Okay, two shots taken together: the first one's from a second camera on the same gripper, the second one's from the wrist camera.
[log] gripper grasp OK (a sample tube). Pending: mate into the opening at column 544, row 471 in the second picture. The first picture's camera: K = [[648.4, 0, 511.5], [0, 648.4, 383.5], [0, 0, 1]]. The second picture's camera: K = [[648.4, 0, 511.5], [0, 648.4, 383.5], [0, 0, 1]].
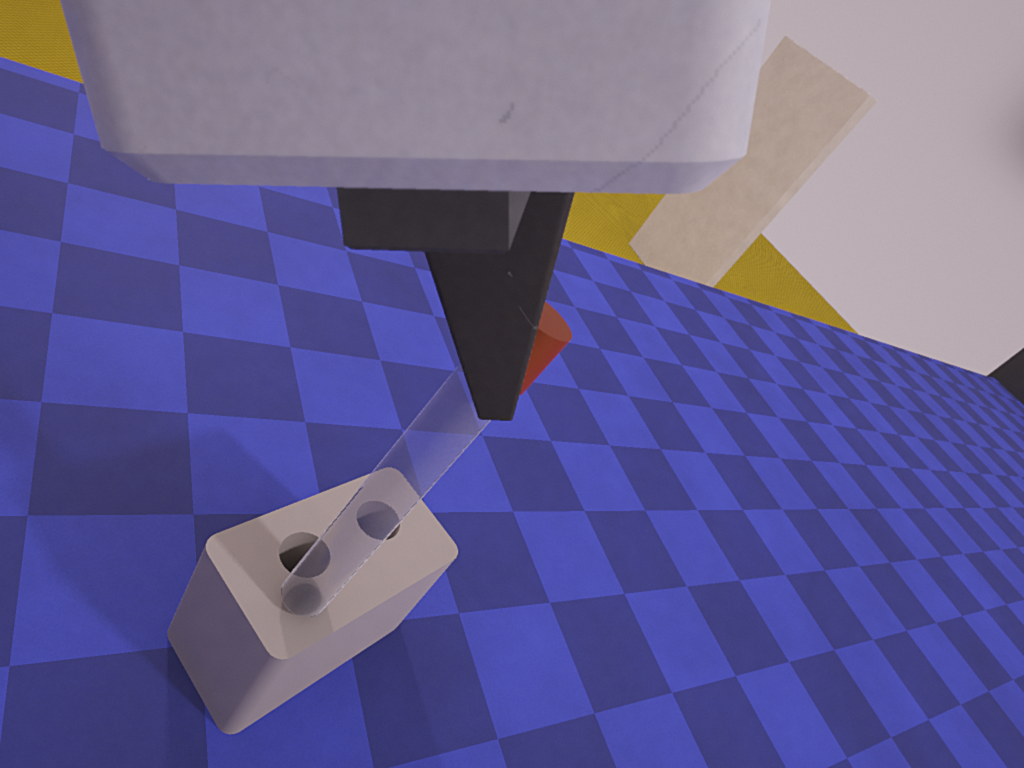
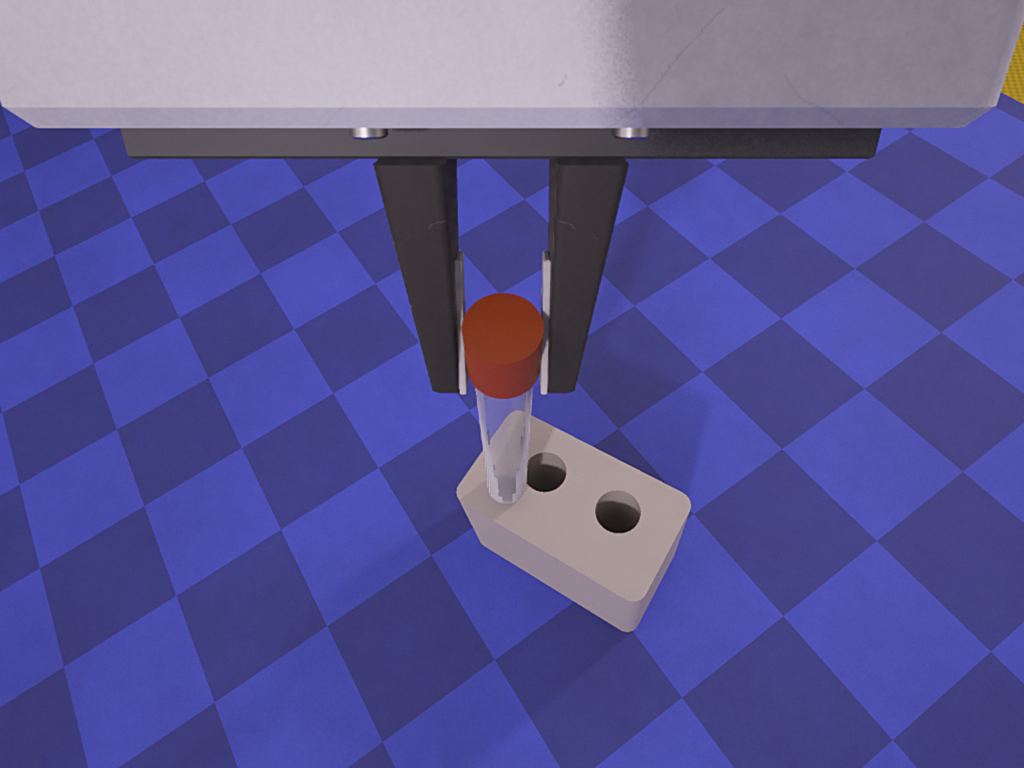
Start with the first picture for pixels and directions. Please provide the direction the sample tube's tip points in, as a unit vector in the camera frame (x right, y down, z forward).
[-0.59, 0.68, 0.43]
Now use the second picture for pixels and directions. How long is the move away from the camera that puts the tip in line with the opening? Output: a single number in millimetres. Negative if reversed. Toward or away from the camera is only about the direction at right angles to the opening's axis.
1.7
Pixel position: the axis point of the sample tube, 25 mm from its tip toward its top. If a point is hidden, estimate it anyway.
(506, 458)
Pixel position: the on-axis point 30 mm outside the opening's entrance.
(536, 426)
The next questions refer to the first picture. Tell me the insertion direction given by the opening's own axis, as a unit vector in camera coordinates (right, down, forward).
[-0.50, 0.68, 0.54]
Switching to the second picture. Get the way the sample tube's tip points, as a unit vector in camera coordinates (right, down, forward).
[0.00, 0.43, 0.90]
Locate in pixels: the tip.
(506, 485)
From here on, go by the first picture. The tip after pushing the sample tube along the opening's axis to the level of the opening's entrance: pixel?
(301, 598)
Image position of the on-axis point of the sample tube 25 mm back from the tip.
(353, 536)
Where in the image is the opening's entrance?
(305, 554)
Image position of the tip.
(302, 597)
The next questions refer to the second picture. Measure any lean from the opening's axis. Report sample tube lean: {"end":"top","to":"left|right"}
{"end":"top","to":"right"}
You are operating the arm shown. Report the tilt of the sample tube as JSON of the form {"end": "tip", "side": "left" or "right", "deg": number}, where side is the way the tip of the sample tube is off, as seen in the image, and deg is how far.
{"end": "tip", "side": "left", "deg": 5.1}
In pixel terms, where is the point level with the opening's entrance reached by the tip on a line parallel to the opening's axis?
(507, 486)
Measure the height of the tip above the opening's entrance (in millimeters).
0.9
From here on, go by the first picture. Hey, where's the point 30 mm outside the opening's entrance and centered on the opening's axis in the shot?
(347, 484)
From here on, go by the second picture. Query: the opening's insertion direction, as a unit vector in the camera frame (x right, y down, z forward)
[0.11, 0.51, 0.85]
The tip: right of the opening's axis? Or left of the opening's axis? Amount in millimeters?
12.1 mm left
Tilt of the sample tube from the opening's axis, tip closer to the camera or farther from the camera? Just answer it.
farther
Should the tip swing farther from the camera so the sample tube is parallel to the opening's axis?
no
